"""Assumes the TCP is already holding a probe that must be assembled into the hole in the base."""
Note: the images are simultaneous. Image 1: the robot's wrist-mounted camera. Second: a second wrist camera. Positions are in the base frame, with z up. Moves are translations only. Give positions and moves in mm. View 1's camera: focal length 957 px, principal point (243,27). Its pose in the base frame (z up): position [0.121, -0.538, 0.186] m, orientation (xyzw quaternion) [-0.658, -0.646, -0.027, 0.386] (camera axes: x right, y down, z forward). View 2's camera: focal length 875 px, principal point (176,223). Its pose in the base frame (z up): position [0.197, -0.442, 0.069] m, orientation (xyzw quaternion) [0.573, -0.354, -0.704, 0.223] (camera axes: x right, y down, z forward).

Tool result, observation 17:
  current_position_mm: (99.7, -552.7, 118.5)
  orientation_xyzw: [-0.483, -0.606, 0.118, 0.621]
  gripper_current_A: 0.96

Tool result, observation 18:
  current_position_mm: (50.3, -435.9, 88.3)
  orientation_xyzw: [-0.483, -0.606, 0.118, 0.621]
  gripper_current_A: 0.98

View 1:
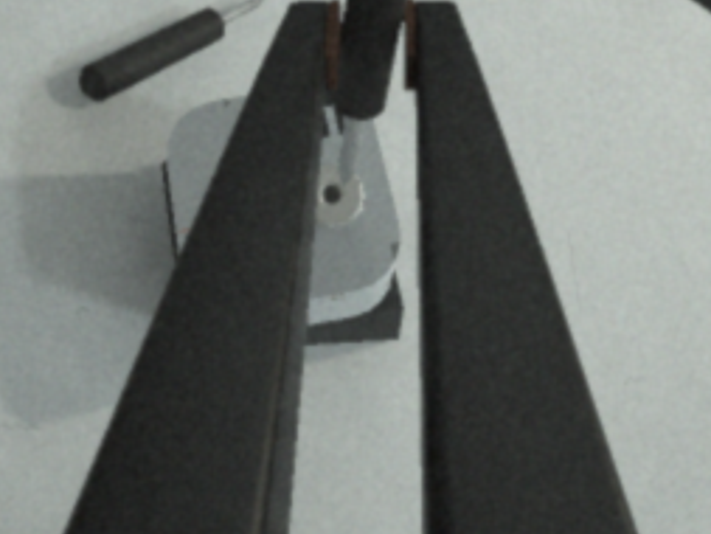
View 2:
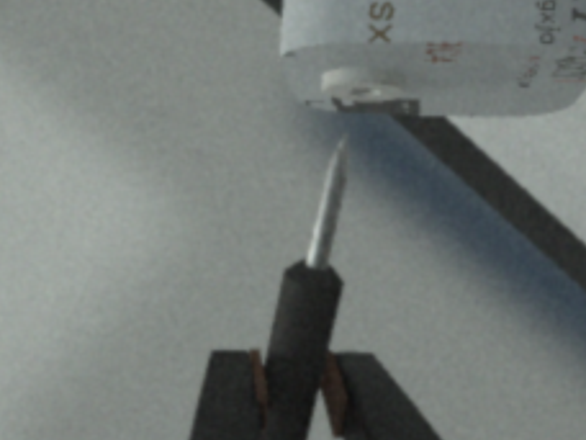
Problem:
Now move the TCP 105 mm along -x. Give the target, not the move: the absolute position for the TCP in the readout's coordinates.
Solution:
(-54.7, -435.9, 88.3)
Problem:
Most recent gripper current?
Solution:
0.98 A
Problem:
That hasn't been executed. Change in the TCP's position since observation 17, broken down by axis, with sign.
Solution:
(-49.4, 116.8, -30.2)
